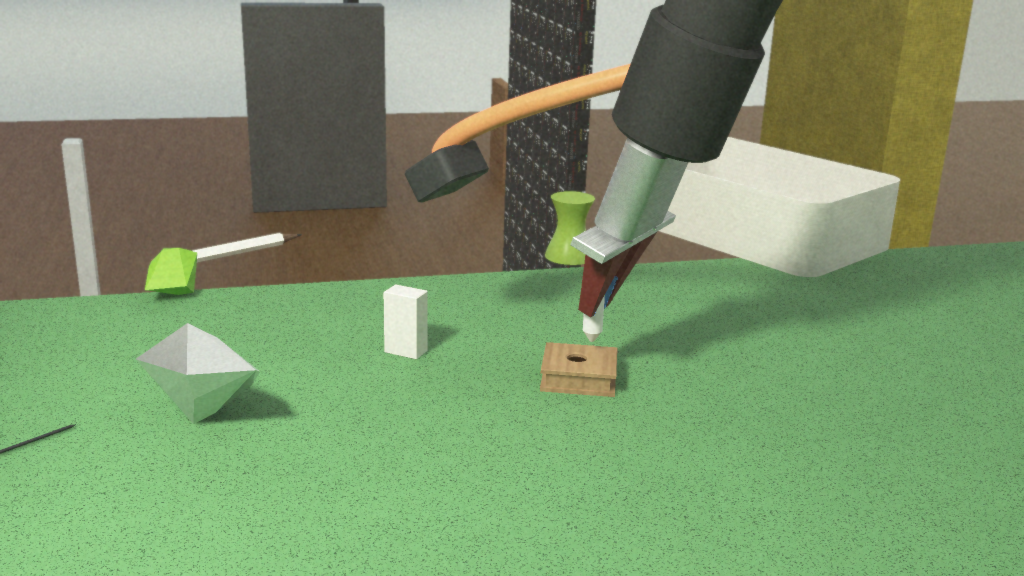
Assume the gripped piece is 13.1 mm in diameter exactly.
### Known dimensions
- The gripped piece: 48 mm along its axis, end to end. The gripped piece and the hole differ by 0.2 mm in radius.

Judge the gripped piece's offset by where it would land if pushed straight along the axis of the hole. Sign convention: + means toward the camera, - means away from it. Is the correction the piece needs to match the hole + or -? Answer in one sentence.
The correction is +.
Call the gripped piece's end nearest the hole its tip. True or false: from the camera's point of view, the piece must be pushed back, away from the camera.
False
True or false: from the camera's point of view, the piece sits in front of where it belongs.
False
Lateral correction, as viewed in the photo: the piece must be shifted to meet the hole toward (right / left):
Left
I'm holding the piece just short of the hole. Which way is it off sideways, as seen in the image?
Right.
